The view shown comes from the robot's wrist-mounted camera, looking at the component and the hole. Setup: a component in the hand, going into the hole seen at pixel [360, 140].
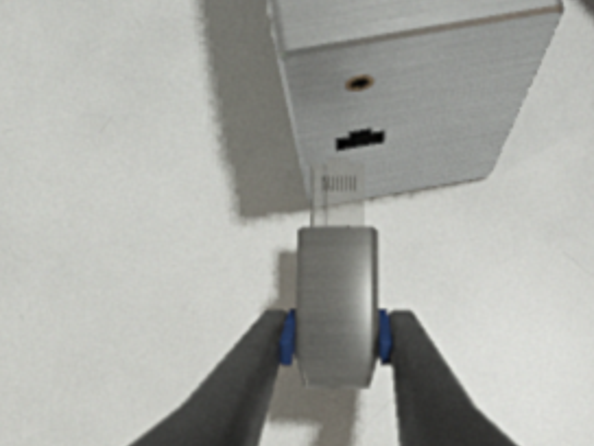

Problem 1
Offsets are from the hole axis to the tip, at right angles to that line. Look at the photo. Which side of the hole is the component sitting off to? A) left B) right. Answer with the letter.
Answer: A
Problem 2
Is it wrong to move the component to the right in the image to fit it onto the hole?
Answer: No
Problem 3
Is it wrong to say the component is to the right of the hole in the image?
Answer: Yes
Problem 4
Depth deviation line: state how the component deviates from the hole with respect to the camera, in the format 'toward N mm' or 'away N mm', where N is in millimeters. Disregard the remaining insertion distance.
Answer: toward 11 mm
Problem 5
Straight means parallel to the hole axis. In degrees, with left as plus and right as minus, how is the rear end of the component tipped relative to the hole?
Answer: +10.6°
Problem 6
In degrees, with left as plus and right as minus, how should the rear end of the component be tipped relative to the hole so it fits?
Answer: -10.6°
